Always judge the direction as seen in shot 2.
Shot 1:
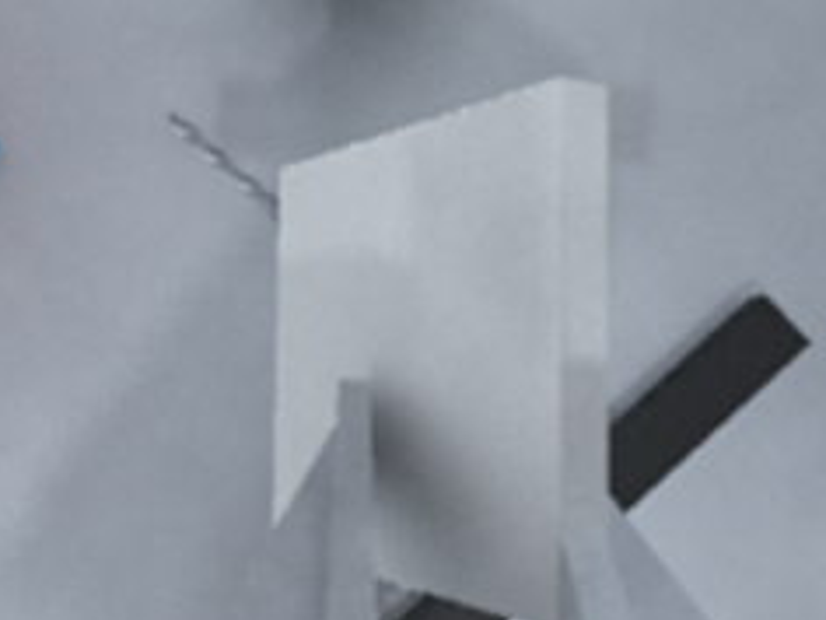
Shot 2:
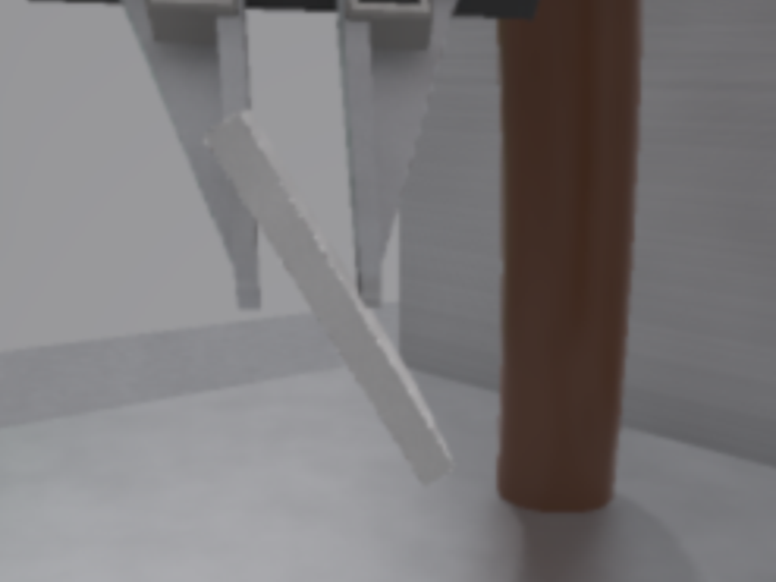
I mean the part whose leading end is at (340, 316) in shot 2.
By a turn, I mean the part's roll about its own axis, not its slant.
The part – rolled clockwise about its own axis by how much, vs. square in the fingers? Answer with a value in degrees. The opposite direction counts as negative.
-30
